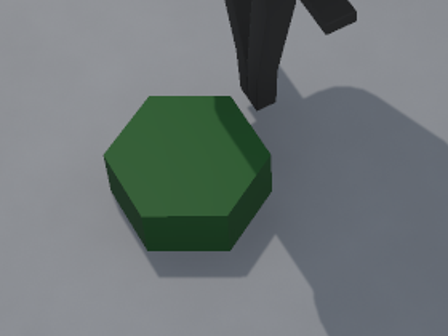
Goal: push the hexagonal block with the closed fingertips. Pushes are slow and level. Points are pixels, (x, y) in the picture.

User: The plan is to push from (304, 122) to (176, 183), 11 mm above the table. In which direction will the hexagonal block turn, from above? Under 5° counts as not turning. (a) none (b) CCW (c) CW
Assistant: a
